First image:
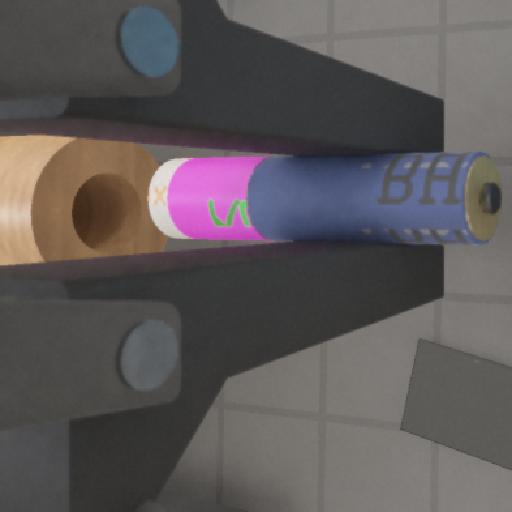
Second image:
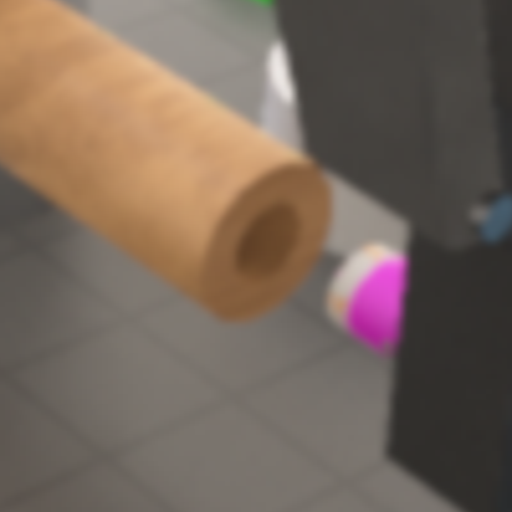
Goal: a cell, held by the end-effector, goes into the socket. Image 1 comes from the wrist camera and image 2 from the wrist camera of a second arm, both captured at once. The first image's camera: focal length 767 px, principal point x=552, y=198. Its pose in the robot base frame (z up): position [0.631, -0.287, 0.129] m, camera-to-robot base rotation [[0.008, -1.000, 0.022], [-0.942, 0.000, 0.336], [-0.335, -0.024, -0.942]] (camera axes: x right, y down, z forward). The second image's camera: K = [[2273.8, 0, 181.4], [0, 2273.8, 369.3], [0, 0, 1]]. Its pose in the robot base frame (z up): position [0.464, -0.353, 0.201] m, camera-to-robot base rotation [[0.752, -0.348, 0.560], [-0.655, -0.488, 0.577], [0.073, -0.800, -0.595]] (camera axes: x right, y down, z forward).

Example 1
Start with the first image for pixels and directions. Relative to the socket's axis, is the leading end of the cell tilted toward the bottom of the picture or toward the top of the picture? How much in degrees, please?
0.0°
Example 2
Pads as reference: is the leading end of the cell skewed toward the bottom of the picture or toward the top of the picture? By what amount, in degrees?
0.0°
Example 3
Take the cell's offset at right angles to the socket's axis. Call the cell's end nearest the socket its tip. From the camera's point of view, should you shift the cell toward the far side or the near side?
The far side
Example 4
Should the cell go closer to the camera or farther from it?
Farther
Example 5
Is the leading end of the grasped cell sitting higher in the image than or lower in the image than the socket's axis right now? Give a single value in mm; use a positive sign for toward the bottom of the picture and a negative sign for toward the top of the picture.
-1.9
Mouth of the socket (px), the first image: x=108, y=212
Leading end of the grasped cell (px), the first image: x=178, y=198
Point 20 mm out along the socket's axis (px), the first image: x=223, y=213
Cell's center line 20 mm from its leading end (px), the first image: x=306, y=198
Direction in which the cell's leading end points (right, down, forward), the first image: [-0.94, 0.00, 0.34]
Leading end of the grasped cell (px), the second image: x=357, y=283
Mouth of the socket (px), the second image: x=268, y=243
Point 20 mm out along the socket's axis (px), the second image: x=384, y=322
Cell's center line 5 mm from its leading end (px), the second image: x=387, y=303
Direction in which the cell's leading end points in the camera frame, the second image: [-0.66, -0.49, 0.58]
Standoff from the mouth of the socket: 13.4 mm
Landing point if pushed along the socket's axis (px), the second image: x=280, y=231
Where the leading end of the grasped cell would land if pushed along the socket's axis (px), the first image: x=102, y=198
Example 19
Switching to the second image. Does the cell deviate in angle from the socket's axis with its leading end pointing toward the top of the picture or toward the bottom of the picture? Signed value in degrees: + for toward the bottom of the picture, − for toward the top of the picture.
0.0
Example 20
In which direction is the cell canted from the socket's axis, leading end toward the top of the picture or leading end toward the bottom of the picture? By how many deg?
0.0°
